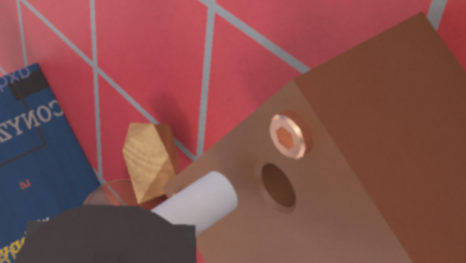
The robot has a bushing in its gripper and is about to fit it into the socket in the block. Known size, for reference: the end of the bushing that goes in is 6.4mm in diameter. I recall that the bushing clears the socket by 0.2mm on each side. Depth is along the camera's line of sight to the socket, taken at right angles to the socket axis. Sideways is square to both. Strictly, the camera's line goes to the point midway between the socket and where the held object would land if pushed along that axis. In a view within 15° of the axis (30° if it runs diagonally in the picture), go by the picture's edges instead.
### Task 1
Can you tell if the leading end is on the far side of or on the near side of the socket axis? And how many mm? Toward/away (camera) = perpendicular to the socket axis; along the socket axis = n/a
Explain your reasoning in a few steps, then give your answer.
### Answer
Leading end at (222, 190), socket at (274, 187)
Gap along the axis ≈ 3.3 mm
Pushed straight in, it lands at (238, 180)
Its miss has a component of 27.2 px to the far side
Scale that way ≈ 3.56 px/mm
Offset = 27.2 / 3.56 = 7.6 mm
=> 7.6 mm to the far side

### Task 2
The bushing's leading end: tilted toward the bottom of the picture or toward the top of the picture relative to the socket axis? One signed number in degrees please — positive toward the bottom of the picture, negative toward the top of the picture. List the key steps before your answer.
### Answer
Leading end at (222, 190)
10 mm back along its center line: (170, 225)
If it were straight, that would be at (168, 222)
The difference has a component of 3.3 px toward the bottom of the picture
At about 7.19 px/mm, that's 3.3 / 7.19 = 0.5 mm
Its tail end leans asin(0.5 / 10) = 3° that way, so its leading end points toward the top of the picture
=> -3
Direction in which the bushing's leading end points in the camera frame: [0.77, -0.40, 0.50]
